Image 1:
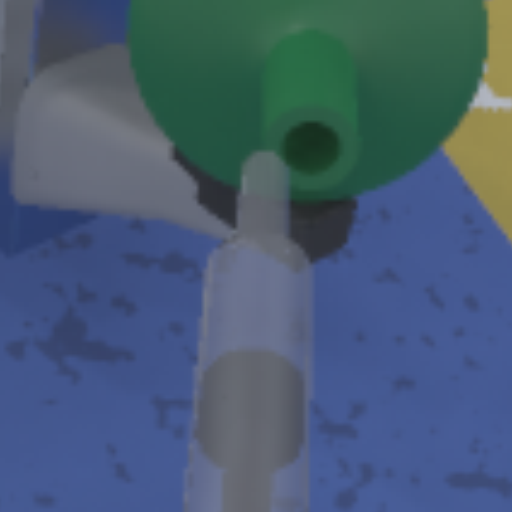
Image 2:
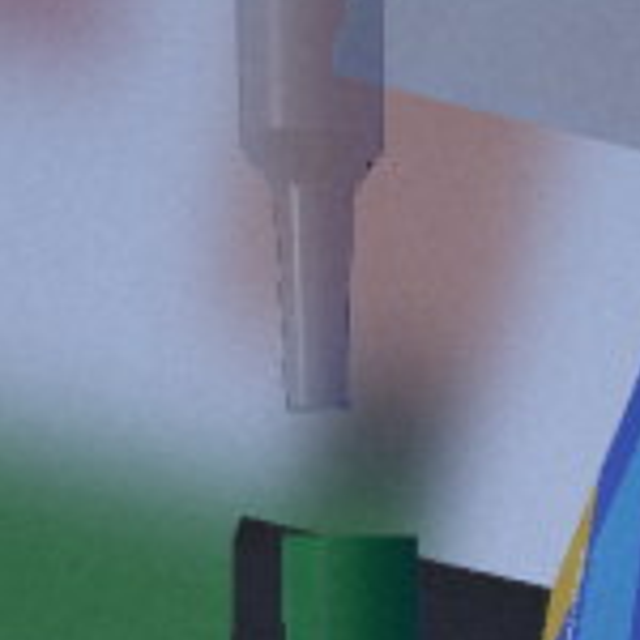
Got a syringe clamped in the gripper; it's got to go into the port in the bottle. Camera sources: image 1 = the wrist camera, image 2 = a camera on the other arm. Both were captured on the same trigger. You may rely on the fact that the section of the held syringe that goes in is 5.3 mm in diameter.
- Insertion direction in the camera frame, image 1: [-0.02, -0.73, 0.69]

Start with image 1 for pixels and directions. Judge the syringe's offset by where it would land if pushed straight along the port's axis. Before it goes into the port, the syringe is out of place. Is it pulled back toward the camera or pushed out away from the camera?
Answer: Pulled back

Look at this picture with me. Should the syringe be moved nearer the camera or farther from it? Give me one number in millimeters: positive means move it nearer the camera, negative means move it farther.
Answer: -3 mm
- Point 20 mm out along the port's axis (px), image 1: [314, 263]
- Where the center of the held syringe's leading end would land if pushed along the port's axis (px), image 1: [265, 123]

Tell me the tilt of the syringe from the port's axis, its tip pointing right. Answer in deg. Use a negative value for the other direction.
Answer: 1
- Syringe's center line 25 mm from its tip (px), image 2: [310, 27]
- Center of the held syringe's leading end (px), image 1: [265, 169]
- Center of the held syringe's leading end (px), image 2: [316, 410]
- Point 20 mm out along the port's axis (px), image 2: [346, 255]
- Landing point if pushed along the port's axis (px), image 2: [319, 535]
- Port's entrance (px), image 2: [351, 536]
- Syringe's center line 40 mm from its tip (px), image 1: [249, 443]
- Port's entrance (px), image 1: [311, 148]

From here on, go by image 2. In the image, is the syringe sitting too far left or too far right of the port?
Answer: Left

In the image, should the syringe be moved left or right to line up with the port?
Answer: Right
